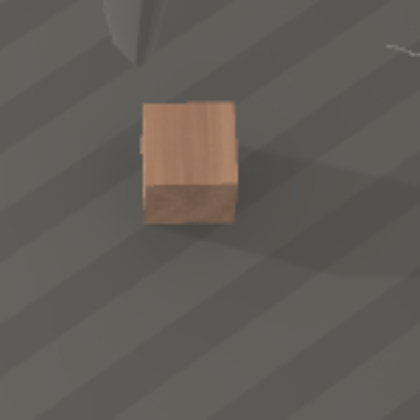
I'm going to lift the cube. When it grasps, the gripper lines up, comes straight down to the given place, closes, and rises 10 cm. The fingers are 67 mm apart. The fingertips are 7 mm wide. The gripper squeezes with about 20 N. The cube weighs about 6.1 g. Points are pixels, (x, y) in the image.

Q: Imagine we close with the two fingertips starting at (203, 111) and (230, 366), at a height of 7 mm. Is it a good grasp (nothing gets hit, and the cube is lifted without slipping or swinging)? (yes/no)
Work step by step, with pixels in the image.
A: Way in: clear.
The fingers overlap it by 14 mm from their tips.
Width at the pads: 22 mm
Once gripped, the pads press on it head-on.
Weight: about 6.1 g
Center of mass: (188, 163), 5 mm horizontally from the middle of where it's gripped
The pads can hold that.
Answer: yes
